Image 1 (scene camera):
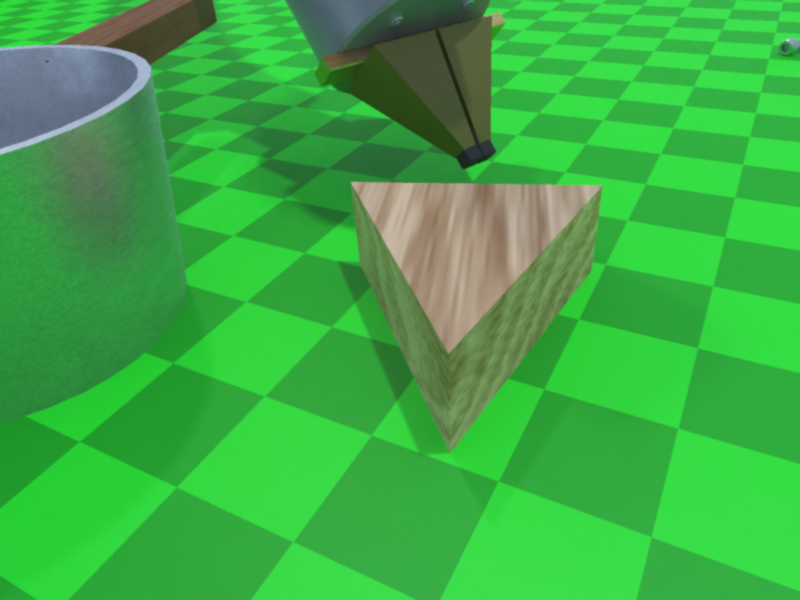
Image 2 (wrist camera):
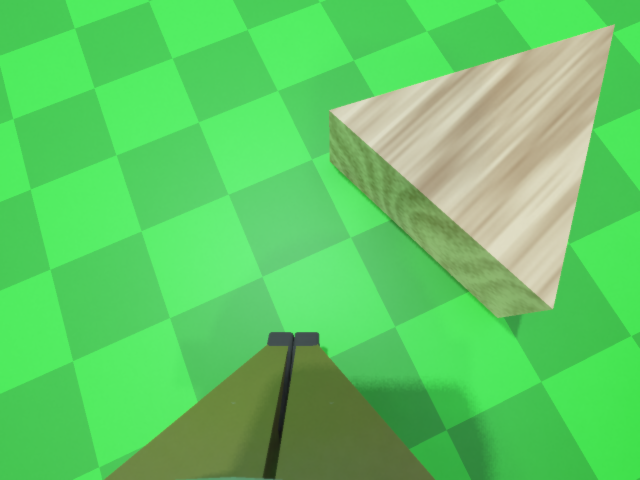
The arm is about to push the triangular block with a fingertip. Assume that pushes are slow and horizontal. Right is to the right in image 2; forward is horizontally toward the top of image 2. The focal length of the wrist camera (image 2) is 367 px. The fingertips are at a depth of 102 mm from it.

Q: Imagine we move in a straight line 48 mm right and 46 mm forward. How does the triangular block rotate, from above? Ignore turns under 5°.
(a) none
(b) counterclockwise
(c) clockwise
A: a

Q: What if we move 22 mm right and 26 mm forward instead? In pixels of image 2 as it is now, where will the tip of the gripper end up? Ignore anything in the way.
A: (370, 248)
